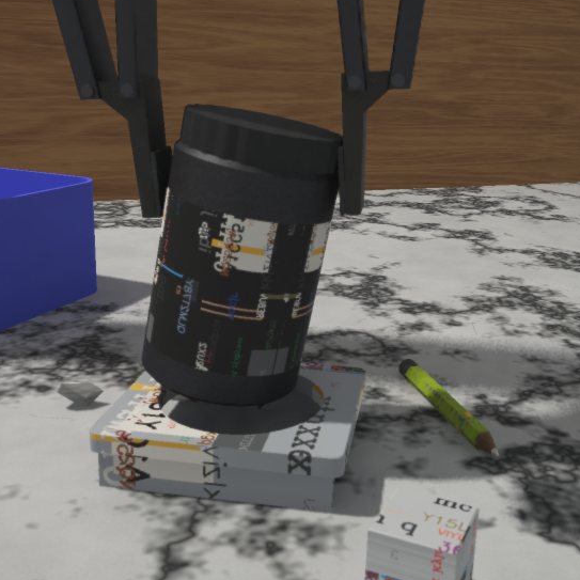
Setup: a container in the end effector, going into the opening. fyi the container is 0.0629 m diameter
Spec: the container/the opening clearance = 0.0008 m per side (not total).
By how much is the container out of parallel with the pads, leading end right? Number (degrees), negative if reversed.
-14
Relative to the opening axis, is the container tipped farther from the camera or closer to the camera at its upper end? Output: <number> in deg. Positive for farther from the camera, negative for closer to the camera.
-2
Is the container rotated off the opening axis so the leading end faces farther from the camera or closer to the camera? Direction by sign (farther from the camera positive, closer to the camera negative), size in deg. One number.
2
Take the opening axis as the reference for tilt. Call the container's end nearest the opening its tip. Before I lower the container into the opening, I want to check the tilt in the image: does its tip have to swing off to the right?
Yes
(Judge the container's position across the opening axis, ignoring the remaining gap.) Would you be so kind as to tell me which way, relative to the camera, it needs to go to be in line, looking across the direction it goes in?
Toward the camera
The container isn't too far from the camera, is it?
Yes, it is.
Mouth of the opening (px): (242, 396)
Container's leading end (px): (219, 371)
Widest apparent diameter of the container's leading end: 146 px
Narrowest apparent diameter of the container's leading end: 61 px
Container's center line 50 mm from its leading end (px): (241, 254)
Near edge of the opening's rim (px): (243, 434)
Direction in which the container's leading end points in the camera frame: [-0.21, 0.94, 0.28]
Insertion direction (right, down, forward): [-0.04, 0.96, 0.27]
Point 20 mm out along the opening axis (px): (242, 348)
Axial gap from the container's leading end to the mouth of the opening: 5 mm
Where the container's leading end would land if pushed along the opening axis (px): (219, 383)
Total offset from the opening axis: 16 mm
